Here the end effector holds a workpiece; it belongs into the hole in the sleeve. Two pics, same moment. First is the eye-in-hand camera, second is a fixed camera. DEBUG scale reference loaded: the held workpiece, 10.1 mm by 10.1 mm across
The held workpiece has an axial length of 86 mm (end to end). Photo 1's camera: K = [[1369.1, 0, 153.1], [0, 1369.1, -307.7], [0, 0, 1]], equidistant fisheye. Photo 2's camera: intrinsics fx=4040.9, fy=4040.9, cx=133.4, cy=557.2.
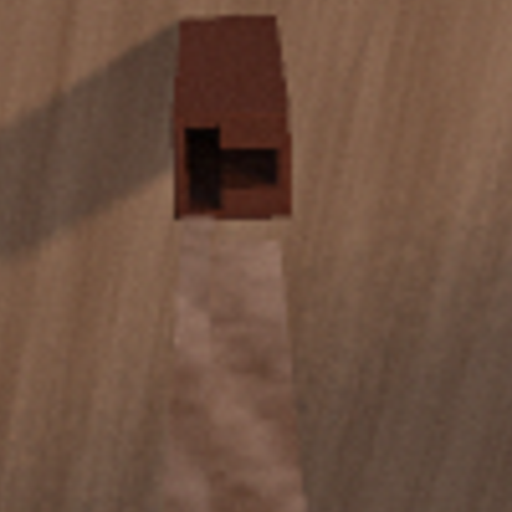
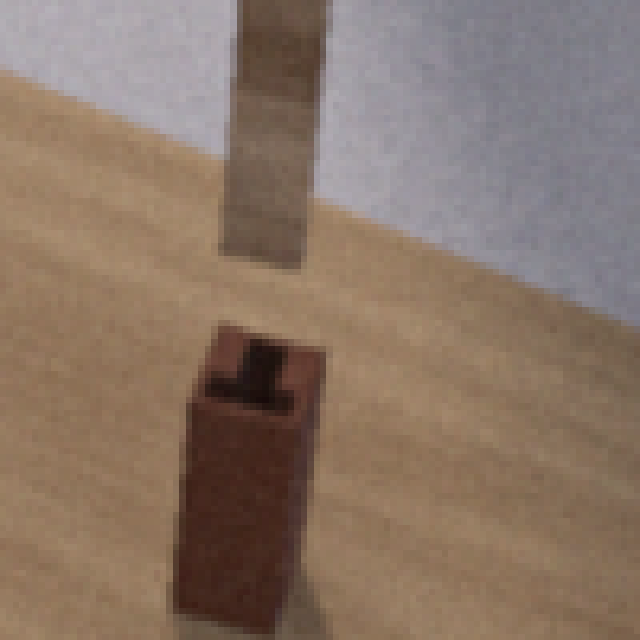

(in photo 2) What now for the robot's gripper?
It's lined up and straight, so push it straight in.
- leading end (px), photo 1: (231, 255)
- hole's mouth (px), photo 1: (232, 169)
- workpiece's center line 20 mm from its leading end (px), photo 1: (233, 346)
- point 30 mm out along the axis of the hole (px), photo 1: (234, 278)
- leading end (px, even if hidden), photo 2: (269, 238)
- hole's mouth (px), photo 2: (258, 374)
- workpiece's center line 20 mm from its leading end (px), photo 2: (280, 122)
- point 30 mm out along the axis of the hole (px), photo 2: (276, 212)
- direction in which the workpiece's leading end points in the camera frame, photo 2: [-0.04, 0.62, 0.78]
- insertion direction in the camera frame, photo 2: [-0.05, 0.62, 0.78]
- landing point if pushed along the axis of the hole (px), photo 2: (254, 375)
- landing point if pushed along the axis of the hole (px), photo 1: (229, 166)
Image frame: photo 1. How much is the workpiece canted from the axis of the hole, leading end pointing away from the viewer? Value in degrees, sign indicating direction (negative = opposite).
1
